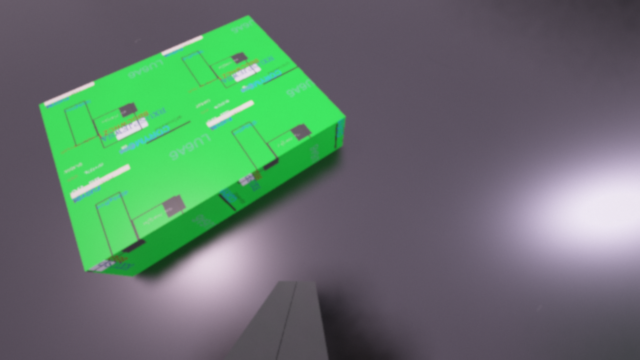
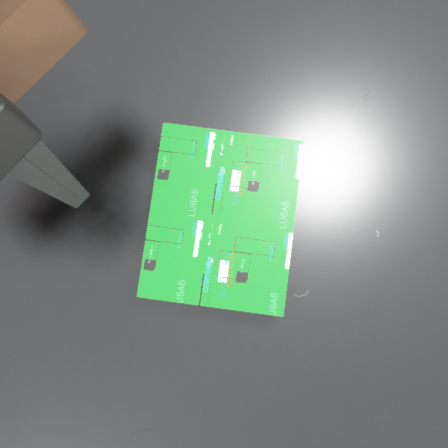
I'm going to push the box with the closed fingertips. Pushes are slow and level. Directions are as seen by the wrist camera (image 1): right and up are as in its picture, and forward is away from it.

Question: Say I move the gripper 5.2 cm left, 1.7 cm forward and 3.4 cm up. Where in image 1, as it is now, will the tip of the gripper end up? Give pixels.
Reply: (176, 188)

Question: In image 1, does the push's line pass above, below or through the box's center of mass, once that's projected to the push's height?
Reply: Below it

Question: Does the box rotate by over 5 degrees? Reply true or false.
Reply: true
